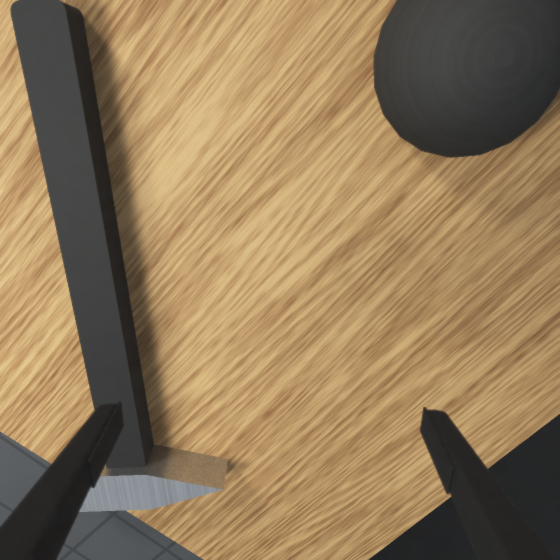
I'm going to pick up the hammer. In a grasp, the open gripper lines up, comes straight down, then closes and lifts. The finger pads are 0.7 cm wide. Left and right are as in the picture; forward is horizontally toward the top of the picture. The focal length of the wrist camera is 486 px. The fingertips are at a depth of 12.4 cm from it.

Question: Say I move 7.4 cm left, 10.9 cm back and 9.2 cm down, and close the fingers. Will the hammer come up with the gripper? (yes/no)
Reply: no
